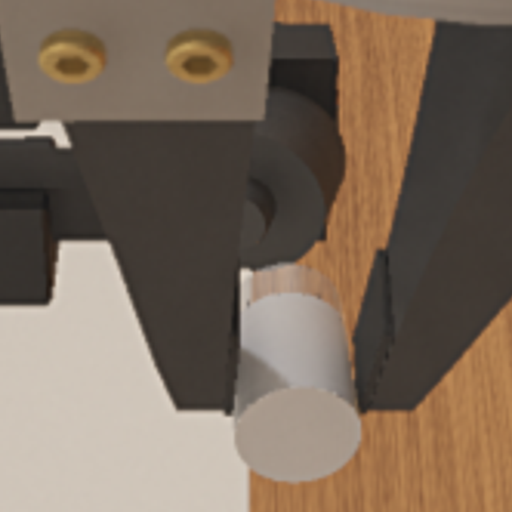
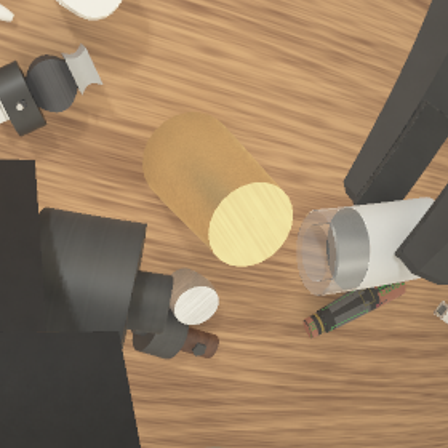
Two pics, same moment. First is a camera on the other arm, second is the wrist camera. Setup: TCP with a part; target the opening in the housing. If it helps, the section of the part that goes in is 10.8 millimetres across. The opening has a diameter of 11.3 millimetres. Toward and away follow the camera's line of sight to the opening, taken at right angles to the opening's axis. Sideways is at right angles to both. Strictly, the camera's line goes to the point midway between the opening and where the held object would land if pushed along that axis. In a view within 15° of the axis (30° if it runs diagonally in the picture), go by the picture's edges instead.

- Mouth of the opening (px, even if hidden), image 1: [284, 309]
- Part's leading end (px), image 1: [235, 222]
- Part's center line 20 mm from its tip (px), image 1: [266, 165]
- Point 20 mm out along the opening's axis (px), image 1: [276, 234]
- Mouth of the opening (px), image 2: [315, 252]
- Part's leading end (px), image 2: [168, 305]
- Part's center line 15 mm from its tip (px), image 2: [84, 291]
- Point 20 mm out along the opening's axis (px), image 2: [219, 261]
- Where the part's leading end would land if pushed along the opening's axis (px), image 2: [320, 289]
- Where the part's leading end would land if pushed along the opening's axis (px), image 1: [242, 332]
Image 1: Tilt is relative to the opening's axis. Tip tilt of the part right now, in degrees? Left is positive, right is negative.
+18°
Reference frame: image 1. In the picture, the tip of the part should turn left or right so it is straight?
right
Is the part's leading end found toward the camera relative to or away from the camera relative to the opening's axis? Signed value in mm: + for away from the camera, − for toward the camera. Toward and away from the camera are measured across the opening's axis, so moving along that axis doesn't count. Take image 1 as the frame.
+3.7
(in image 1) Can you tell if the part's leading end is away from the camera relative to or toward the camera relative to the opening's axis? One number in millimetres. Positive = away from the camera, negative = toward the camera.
+3.7
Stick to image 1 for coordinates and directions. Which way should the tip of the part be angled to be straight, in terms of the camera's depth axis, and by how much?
Away from the camera, 2°
